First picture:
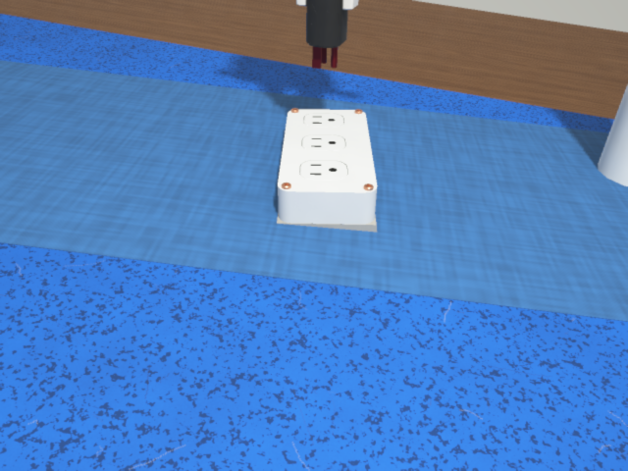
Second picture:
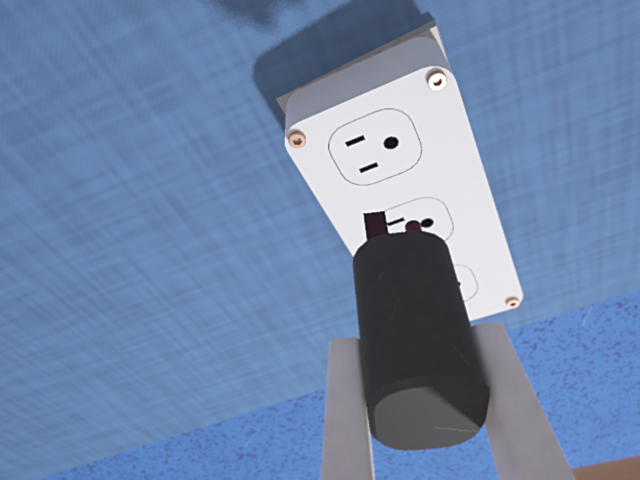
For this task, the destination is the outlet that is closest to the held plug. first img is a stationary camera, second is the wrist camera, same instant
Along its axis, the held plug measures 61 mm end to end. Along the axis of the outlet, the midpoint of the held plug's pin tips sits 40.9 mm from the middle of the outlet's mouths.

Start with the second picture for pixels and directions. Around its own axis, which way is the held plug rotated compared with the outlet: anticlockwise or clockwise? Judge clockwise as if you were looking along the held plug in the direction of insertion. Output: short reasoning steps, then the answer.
Across its tip, its midline runs from x=365, y=230 to x=420, y=223
Matched to the outlet, that would run from x=366, y=236 to x=418, y=217
So it's rolled about 18° clockwise
Final answer: clockwise
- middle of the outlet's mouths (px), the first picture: x=323, y=119
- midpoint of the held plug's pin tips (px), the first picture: x=326, y=66
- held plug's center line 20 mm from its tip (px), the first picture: x=326, y=38
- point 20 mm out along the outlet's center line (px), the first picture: x=324, y=94
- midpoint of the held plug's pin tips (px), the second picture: x=392, y=227
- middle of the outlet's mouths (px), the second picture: x=375, y=149
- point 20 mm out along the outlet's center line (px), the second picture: x=381, y=184
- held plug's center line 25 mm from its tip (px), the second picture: x=404, y=291
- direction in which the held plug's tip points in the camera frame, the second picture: [-0.04, -0.70, 0.72]
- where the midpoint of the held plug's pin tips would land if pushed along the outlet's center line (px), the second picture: x=377, y=148
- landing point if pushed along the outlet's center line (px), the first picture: x=324, y=119
